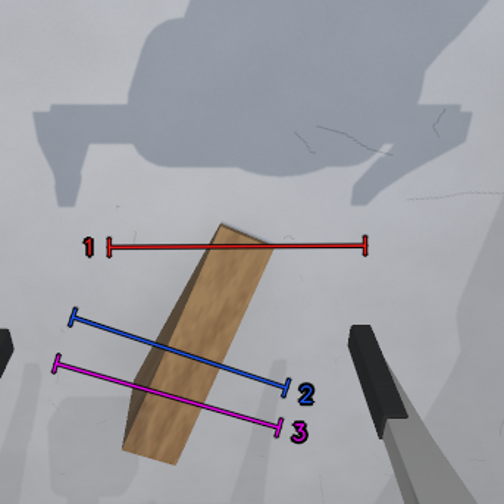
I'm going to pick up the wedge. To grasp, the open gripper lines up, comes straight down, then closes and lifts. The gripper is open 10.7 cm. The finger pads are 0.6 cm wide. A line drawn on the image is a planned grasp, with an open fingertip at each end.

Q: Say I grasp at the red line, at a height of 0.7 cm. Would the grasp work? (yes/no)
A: no
